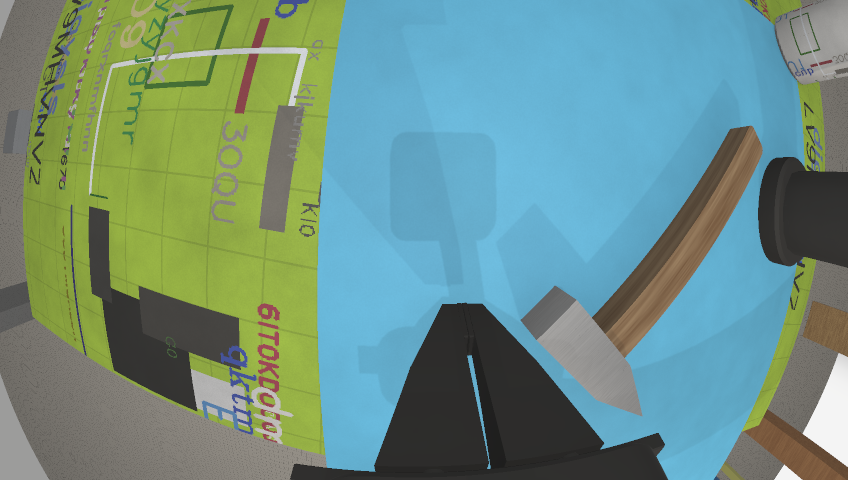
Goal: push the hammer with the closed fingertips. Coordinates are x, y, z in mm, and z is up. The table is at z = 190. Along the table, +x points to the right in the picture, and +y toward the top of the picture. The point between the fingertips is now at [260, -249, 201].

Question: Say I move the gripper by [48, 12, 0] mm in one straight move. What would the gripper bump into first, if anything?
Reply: The hammer

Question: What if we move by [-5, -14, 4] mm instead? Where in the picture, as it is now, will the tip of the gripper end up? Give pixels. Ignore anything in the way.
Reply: [450, 342]

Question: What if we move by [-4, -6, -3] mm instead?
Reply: [452, 321]
